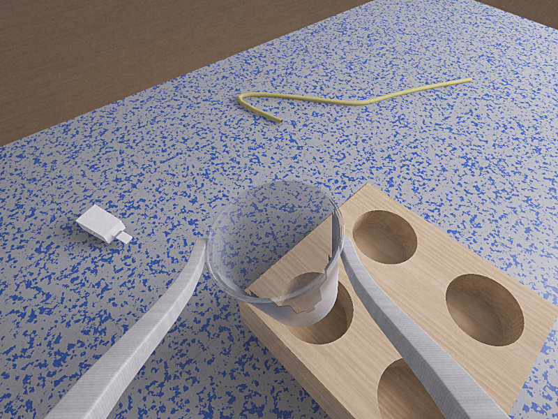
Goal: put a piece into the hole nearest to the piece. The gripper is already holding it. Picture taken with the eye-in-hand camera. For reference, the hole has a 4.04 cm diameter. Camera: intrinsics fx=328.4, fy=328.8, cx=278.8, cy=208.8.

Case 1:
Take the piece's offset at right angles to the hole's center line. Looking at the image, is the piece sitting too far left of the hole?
Yes
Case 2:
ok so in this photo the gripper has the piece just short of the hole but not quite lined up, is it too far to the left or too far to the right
too far to the left
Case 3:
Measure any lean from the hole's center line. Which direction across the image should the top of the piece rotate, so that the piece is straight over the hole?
Right
